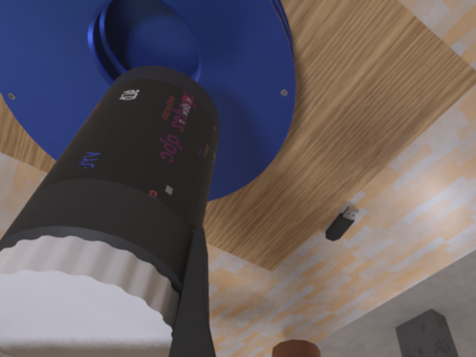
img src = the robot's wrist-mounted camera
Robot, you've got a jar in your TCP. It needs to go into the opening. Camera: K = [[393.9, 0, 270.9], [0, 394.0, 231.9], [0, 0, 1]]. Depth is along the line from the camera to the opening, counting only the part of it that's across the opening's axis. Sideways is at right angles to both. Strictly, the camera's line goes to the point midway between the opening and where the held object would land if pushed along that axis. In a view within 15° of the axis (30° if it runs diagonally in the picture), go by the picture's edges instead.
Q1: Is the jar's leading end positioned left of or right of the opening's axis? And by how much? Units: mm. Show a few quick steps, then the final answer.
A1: Leading end at [164, 121], opening at [145, 55]
Gap along the axis ≈ 62.6 mm
Pushed straight in, it lands at [184, 71]
Its miss has a component of 41.8 px right
Scale that way ≈ 1.73 px/mm
Offset = 41.8 / 1.73 = 24.2 mm
=> Right, 24.2 mm

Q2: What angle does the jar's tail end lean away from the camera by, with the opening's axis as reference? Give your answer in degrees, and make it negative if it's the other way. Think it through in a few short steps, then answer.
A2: Leading end at [164, 121]
50 mm back along its center line: [141, 176]
If it were straight, that would be at [140, 179]
The difference has a component of 3.1 px closer to the camera
At about 1.72 px/mm, that's 3.1 / 1.72 = 1.8 mm
Its tail end leans asin(1.8 / 50) = 2° that way, so its leading end points farther from the camera
=> -2

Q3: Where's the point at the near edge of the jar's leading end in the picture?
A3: [188, 78]

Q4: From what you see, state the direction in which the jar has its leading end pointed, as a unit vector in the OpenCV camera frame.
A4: [0.00, -0.68, 0.73]

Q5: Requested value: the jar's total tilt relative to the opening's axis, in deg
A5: 2°
